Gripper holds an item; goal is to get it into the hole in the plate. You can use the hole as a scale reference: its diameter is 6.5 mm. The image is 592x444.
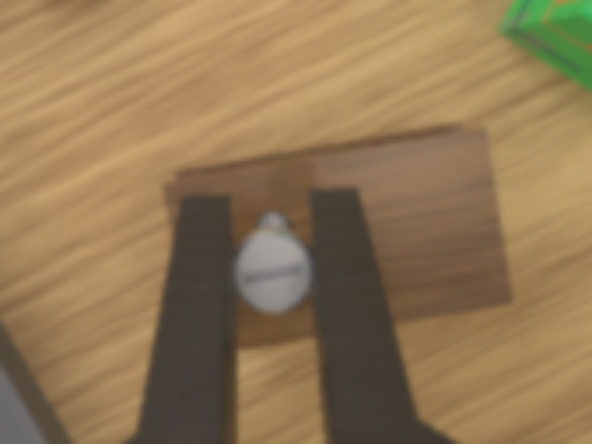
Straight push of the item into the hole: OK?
Yes. It's lined up and straight, so push it straight in.
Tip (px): [272, 229]
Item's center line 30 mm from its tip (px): [273, 265]
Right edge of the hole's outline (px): [292, 229]
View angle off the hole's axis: 10 deg
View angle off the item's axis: 10 deg
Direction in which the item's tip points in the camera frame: [-0.02, -0.09, 1.00]

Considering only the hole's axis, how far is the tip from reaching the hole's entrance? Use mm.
Unclear from nearly end-on: probably 0 to 5 mm. A look from the side would help.
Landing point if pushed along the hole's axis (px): [272, 229]
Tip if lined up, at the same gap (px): [273, 230]
